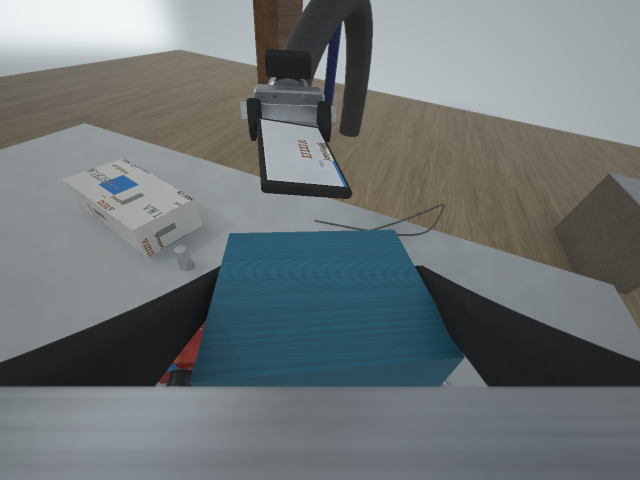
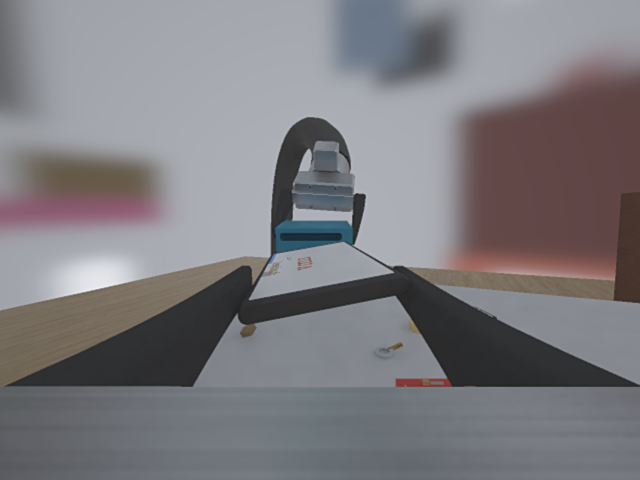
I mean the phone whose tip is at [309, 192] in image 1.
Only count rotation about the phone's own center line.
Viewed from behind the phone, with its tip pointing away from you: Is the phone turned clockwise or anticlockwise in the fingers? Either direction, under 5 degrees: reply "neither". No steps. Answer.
anticlockwise
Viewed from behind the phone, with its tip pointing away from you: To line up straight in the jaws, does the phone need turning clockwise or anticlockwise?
clockwise
